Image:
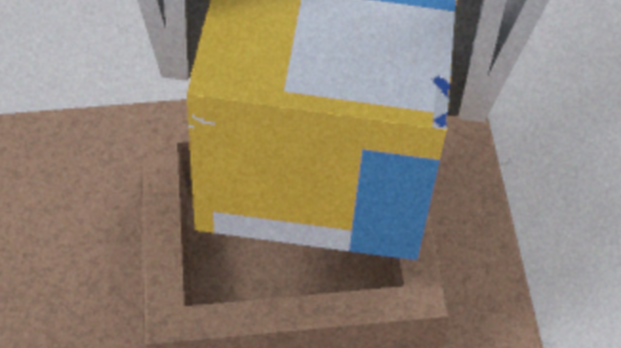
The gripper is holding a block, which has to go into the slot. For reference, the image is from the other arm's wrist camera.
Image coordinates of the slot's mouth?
(285, 211)

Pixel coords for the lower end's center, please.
(319, 164)

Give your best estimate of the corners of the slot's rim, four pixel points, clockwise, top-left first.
(177, 142), (377, 126), (404, 286), (184, 306)

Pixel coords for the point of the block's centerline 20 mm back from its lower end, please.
(329, 45)

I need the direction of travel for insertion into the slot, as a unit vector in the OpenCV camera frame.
[0.00, 0.47, 0.88]

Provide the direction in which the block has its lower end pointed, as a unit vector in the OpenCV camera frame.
[-0.09, 0.49, 0.87]

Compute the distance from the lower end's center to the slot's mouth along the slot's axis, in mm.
9.2 mm

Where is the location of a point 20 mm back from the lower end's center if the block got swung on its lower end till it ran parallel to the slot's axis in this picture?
(314, 47)

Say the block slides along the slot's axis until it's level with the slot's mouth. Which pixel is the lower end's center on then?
(321, 208)

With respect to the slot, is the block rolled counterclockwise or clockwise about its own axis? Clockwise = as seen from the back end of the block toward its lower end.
Clockwise

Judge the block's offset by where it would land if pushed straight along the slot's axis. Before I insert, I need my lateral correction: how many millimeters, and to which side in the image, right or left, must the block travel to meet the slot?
5.2 mm, left

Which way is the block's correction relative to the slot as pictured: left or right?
Left

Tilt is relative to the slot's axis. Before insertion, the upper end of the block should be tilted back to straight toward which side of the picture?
Left

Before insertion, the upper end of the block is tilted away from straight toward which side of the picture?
Right

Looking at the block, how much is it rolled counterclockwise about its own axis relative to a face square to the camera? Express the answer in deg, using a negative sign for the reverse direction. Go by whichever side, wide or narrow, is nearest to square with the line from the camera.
-3
